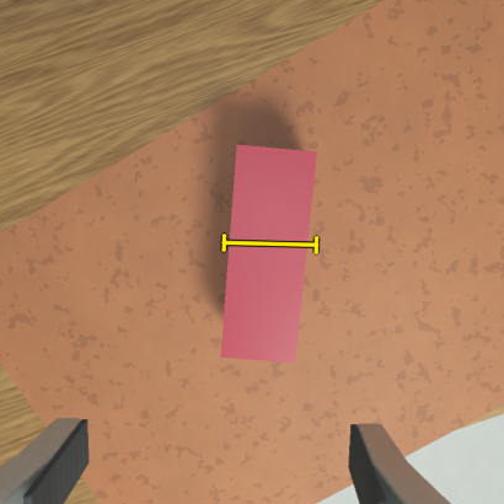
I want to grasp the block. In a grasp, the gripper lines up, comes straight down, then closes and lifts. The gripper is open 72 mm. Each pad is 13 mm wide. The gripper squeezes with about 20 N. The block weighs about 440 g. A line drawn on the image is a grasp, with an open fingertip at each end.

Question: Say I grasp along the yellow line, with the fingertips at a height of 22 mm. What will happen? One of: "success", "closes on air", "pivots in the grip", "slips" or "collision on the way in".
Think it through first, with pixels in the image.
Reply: Open fingertips: (224, 242) and (316, 244)
Way in: clear.
The fingers overlap it by 40 mm from their tips.
Width at the pads: 53 mm
Once gripped, the pads press on it head-on.
Weight: about 440 g
Center of mass: (266, 250), 4 mm horizontally from the middle of where it's gripped
The pads can hold that.
Answer: success
